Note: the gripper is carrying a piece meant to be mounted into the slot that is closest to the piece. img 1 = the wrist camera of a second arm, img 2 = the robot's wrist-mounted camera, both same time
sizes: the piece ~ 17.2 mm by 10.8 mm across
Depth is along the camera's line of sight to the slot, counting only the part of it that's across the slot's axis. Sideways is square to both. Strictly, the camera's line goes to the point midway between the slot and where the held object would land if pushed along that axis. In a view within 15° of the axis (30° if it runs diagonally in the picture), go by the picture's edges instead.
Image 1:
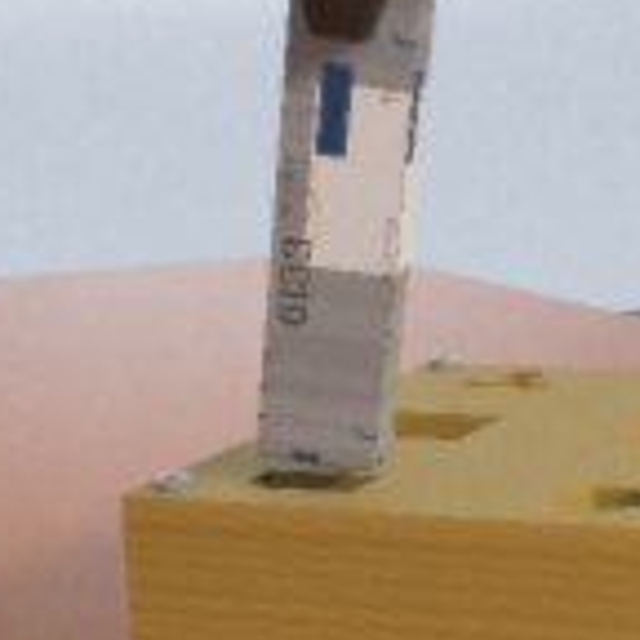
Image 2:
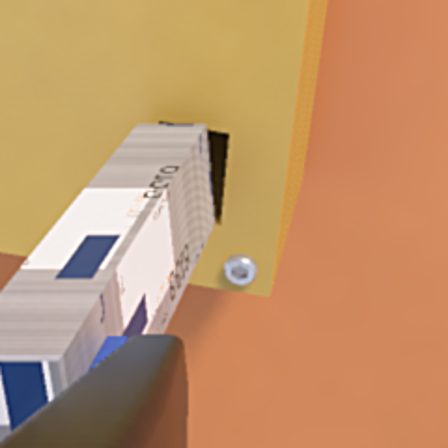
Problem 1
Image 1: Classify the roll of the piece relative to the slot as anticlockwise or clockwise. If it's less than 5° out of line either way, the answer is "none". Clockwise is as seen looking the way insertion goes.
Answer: Anticlockwise
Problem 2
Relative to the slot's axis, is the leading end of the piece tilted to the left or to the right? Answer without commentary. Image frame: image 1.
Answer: Left
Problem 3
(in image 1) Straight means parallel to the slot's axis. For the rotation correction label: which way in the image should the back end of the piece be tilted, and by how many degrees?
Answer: Left, 7°
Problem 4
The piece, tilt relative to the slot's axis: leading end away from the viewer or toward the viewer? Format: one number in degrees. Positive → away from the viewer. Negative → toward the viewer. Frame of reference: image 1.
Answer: 4
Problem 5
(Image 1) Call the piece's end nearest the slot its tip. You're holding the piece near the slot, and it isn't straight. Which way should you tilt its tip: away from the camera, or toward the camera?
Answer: toward
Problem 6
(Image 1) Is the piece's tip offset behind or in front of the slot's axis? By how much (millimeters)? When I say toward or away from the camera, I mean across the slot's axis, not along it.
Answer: Behind, 0.5 mm
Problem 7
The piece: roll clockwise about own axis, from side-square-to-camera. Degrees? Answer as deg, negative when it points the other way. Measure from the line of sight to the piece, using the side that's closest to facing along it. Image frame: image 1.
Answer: 13
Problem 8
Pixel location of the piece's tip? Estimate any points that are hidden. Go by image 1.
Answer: (323, 455)
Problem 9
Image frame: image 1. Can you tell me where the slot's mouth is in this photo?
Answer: (309, 480)
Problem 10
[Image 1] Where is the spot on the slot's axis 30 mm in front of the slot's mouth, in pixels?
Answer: (299, 264)
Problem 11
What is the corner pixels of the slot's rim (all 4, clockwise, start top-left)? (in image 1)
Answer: (235, 485), (270, 469), (381, 476), (349, 492)
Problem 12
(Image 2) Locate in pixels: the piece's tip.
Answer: (177, 173)
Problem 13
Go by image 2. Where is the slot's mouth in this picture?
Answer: (190, 174)
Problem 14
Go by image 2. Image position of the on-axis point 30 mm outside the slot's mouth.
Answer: (140, 280)
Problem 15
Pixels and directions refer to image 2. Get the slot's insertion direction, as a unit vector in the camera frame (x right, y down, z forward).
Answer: [0.03, -0.50, 0.86]
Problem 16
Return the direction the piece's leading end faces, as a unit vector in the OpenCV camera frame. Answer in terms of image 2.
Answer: [0.00, -0.38, 0.92]
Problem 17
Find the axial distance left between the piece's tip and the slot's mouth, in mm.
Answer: 3.4 mm
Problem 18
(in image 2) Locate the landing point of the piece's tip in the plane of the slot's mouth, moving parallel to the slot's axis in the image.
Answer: (182, 163)
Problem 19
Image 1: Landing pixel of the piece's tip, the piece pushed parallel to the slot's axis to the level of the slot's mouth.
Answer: (324, 479)
